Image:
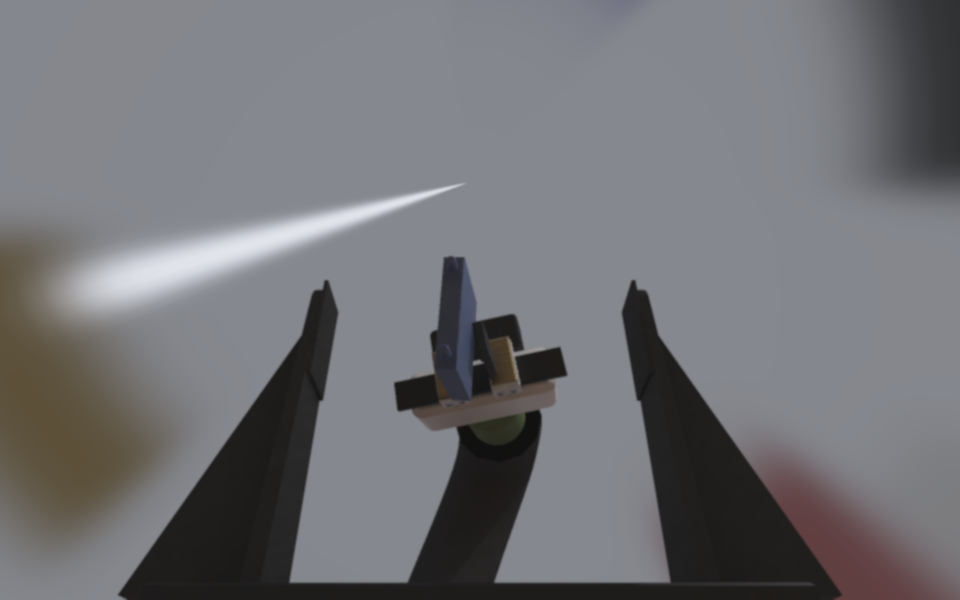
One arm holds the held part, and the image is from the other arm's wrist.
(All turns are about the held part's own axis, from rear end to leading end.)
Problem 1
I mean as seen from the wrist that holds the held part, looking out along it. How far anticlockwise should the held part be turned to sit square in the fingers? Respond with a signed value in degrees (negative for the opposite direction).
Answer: -13
